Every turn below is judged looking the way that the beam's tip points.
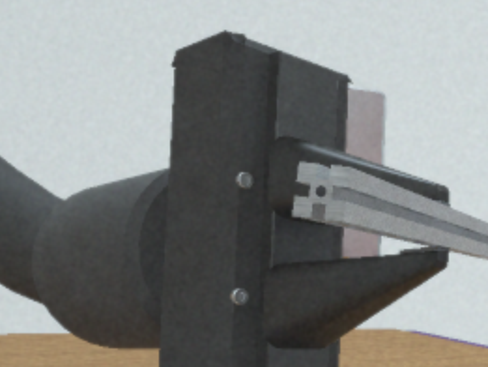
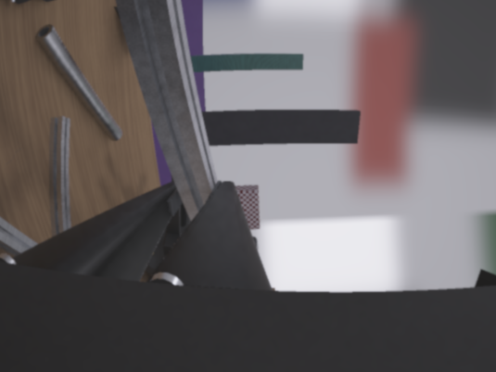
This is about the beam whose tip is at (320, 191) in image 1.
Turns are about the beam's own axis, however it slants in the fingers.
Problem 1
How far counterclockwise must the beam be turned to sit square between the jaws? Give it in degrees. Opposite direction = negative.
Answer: -7

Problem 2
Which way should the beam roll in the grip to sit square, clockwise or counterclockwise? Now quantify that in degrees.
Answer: clockwise, 7 deg
